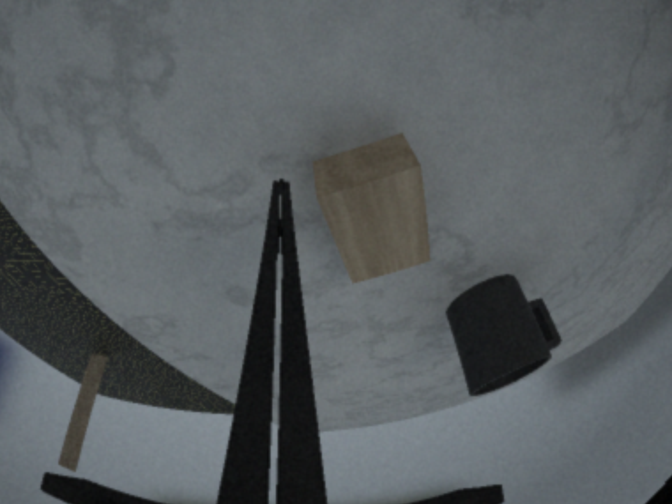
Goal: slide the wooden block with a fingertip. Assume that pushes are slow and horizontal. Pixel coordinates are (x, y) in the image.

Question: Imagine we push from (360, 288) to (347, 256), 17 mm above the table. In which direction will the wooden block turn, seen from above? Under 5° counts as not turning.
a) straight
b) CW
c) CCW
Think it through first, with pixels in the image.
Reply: In the image, it goes mostly up.
The center of mass is at (377, 216). Projected to the push's height, it's at (378, 221).
The push's line passes left of the center of mass.
Pushing up, left of the center of mass, turns it clockwise.
Answer: b
